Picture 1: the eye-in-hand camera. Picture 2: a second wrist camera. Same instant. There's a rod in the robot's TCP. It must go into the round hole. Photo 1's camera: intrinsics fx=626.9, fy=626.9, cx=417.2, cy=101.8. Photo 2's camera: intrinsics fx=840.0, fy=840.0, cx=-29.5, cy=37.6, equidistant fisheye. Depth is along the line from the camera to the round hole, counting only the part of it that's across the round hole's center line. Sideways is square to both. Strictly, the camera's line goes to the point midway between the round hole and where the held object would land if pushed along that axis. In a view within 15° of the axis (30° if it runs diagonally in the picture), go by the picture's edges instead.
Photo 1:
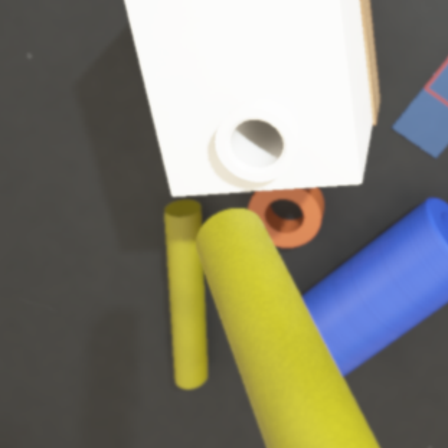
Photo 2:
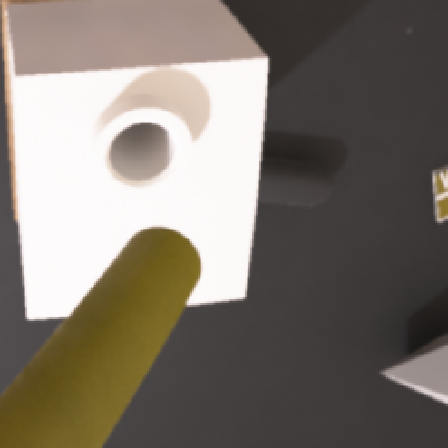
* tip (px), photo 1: (230, 237)
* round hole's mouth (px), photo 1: (255, 145)
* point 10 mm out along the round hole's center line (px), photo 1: (247, 161)
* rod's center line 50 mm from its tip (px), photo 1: (309, 417)
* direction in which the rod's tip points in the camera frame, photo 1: [-0.48, -0.41, 0.77]
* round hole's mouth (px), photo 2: (143, 154)
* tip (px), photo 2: (162, 263)
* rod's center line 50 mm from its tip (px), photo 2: (46, 428)
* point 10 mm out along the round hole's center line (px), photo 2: (151, 176)
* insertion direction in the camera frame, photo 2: [0.00, -0.37, 0.93]
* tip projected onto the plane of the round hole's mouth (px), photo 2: (123, 146)
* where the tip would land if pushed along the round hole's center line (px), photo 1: (272, 152)

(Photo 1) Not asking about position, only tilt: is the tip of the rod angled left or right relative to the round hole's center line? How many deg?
left, 28°
